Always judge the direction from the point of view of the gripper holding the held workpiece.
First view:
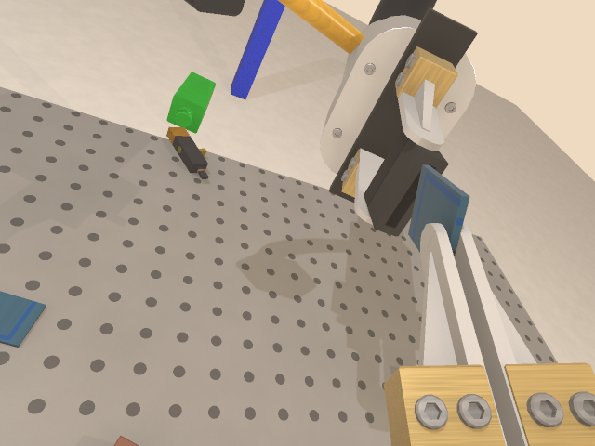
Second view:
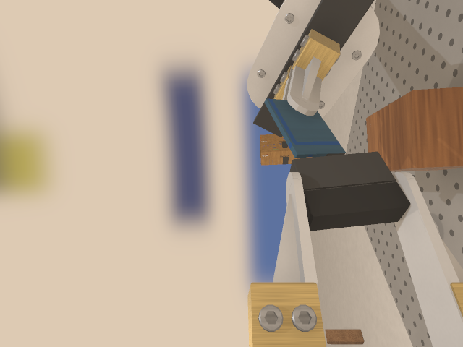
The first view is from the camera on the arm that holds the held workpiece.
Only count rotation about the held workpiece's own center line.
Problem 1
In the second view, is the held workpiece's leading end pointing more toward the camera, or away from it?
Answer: toward

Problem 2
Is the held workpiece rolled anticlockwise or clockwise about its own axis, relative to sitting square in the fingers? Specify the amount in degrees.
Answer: 5.1° clockwise
